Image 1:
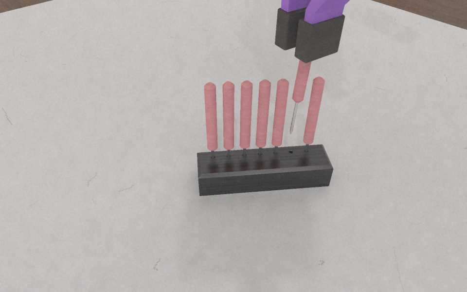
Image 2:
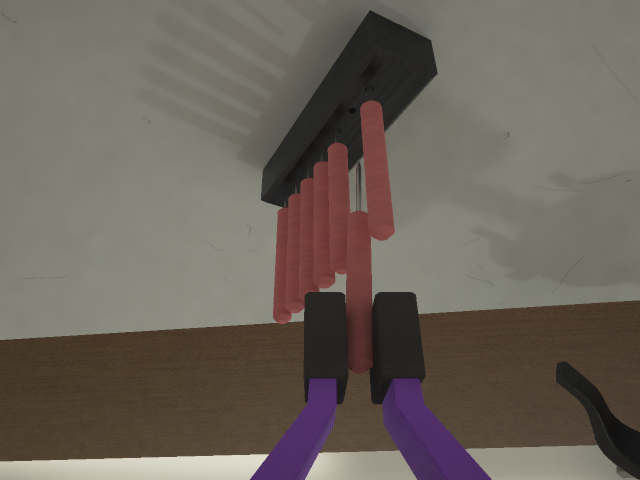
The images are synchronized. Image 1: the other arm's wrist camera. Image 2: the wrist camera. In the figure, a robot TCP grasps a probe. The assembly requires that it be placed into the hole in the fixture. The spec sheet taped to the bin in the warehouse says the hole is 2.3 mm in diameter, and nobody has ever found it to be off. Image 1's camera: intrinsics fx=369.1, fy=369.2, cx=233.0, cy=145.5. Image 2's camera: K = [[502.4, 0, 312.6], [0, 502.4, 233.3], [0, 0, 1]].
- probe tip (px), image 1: (290, 134)
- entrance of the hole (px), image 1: (291, 151)
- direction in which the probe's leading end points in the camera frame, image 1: [-0.09, 0.83, 0.56]
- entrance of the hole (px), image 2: (352, 111)
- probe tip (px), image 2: (359, 162)
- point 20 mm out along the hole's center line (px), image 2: (355, 158)
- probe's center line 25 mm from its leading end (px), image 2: (359, 221)
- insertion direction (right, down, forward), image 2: [0.00, -0.84, 0.54]
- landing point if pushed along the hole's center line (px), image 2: (356, 121)
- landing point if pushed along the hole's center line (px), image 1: (287, 155)
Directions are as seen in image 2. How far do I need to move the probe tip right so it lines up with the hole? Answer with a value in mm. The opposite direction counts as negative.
-1.2
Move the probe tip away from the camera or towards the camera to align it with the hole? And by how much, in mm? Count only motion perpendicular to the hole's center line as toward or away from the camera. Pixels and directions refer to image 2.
4.5 mm towards
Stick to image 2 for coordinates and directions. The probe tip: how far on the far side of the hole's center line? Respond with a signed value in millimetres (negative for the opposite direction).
4.5
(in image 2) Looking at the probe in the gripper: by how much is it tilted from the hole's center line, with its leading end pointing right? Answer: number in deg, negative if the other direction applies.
2.5
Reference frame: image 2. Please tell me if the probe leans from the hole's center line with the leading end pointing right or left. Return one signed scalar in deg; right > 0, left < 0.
2.5
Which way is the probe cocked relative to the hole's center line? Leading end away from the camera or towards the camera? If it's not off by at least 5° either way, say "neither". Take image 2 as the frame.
away
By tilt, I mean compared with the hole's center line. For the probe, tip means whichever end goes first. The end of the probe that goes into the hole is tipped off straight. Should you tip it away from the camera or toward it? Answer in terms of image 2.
toward
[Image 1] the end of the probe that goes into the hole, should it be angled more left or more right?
right
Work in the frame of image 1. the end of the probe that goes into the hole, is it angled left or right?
left
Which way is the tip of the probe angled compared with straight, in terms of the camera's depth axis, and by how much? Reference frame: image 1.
Toward the camera, 8.1°
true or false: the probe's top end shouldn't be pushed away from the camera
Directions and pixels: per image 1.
true
